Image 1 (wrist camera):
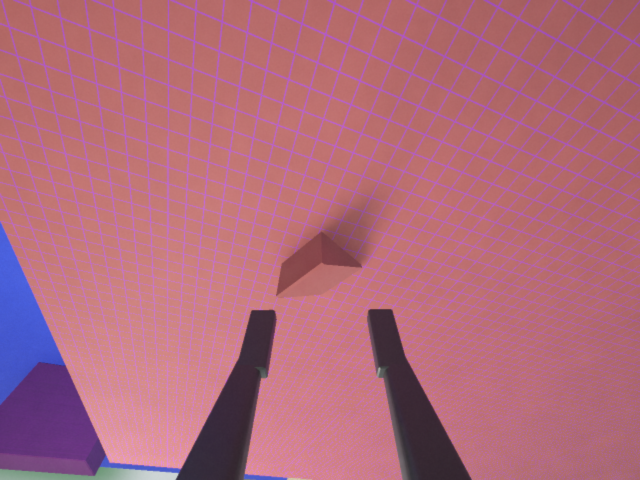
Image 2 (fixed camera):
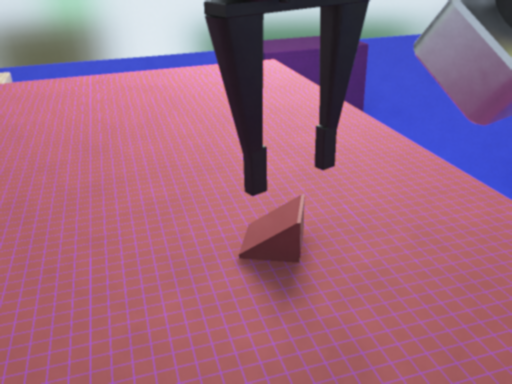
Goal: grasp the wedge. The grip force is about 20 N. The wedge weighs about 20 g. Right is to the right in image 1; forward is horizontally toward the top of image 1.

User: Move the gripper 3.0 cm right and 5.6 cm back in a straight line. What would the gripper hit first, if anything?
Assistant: Nothing
